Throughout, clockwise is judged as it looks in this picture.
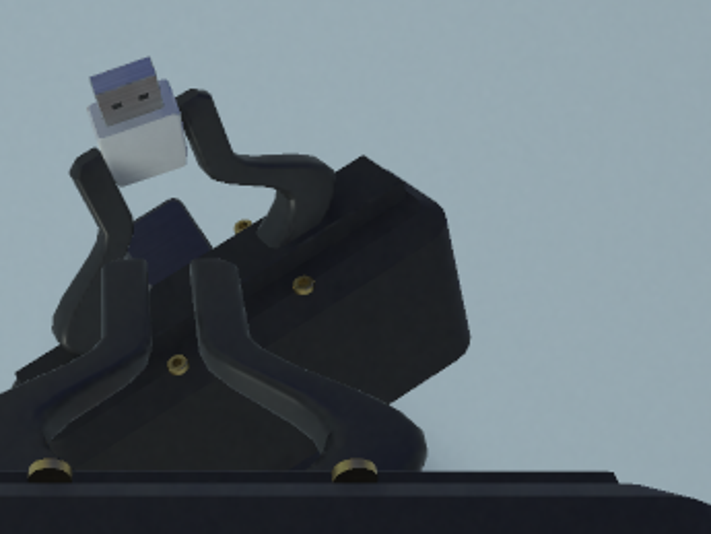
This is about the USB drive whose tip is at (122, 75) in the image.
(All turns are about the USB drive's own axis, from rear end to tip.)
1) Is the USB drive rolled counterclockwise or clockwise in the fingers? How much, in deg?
clockwise, 15 degrees
